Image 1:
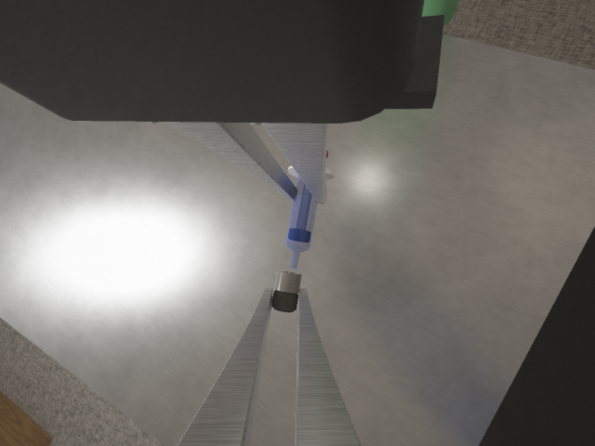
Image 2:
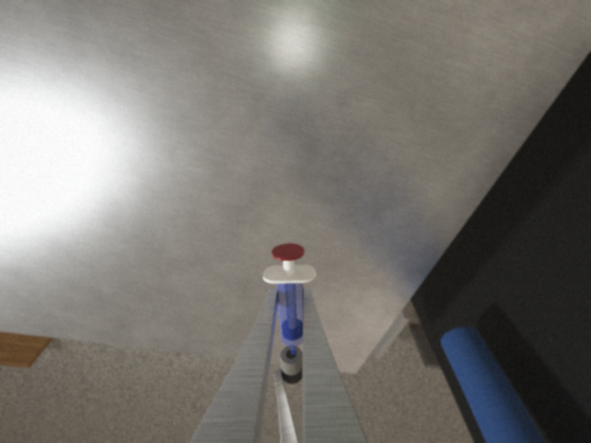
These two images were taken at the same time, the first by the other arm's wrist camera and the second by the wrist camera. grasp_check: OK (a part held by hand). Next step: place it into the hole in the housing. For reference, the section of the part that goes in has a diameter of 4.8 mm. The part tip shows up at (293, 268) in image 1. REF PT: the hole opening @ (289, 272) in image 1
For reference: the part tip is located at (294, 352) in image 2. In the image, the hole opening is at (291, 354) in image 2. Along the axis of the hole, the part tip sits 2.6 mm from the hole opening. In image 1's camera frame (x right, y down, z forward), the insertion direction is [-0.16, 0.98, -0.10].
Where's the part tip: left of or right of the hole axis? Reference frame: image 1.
right
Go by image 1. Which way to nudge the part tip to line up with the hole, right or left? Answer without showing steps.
left
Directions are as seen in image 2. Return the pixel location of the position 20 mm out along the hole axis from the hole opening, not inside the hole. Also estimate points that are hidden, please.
(289, 334)
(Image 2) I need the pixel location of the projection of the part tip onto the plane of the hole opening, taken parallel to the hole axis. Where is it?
(294, 354)
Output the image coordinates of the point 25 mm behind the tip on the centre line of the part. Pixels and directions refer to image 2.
(292, 325)
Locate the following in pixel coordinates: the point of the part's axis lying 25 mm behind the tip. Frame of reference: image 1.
(300, 230)
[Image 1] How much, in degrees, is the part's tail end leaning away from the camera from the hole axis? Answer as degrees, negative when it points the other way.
4
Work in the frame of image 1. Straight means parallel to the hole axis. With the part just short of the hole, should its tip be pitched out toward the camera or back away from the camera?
Back away from the camera
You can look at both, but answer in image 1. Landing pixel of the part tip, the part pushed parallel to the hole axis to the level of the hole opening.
(292, 272)
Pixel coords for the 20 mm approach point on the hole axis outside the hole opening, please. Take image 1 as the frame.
(295, 241)
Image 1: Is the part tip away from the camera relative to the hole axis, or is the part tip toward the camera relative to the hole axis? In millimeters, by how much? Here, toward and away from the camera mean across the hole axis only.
toward, 1.3 mm
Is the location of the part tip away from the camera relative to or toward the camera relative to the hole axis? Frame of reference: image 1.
toward
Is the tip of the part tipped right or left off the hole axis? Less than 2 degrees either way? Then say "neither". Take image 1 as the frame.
neither
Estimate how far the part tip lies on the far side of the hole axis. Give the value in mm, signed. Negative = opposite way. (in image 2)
-0.9
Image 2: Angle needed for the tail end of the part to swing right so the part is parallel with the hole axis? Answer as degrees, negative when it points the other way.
0
